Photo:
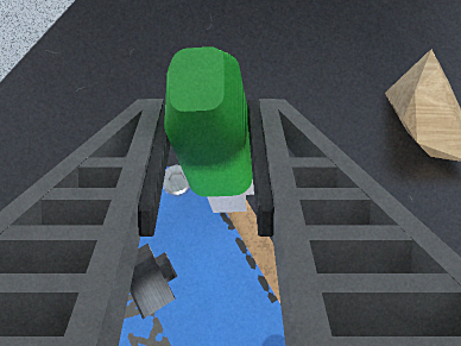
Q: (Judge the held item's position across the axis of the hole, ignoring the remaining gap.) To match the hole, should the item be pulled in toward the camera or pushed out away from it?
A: Pulled in

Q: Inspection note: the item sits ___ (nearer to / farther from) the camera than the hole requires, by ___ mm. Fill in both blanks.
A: Farther from, 12.2 mm

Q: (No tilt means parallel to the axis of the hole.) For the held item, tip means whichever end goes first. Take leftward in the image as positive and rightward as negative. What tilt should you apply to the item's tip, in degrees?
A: 4°

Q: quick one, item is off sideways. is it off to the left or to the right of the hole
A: to the right

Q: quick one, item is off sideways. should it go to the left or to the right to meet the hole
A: to the left

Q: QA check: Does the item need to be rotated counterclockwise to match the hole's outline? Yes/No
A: Yes

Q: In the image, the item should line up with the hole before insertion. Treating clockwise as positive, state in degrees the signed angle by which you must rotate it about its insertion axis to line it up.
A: -30°

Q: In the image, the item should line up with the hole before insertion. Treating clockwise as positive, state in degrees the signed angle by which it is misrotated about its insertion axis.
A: +30°
